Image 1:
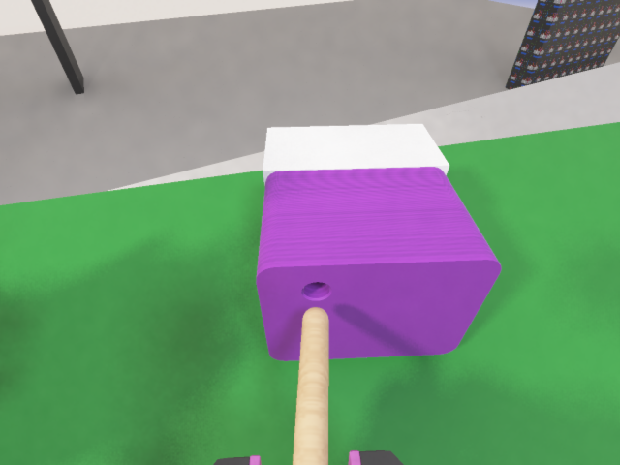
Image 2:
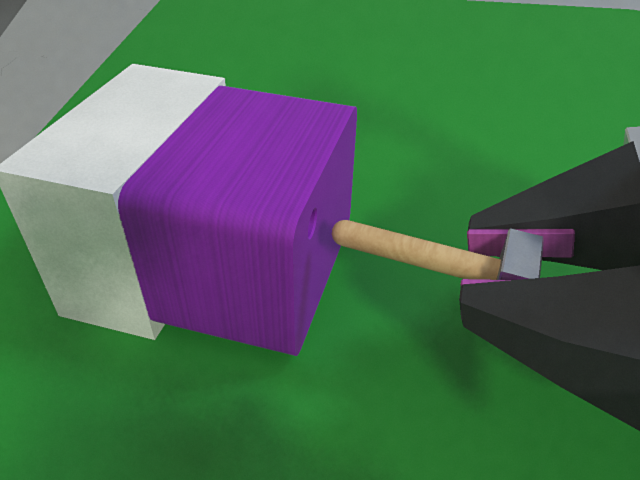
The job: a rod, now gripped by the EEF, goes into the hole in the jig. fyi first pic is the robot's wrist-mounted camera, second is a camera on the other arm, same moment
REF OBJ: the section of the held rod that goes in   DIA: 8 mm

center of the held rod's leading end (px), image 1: (316, 309)
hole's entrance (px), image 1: (316, 291)
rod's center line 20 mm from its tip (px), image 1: (313, 372)
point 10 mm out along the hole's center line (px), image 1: (318, 318)
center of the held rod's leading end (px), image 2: (332, 229)
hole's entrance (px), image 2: (312, 223)
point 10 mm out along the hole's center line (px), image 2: (344, 229)
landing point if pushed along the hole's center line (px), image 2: (312, 225)
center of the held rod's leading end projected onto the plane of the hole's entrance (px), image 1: (314, 292)

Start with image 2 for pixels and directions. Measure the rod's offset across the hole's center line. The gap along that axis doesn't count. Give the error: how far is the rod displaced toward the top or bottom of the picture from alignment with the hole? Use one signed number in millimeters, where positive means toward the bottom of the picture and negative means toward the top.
+1 mm

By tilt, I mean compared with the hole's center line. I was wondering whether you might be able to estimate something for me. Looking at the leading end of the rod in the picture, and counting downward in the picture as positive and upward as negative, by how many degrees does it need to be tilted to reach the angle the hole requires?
+3.4°

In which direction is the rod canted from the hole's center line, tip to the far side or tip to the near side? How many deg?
3.6 degrees to the far side

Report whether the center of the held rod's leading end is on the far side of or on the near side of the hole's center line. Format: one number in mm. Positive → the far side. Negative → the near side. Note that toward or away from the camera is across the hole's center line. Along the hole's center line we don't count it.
0

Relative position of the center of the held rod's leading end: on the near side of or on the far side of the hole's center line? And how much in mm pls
0 mm
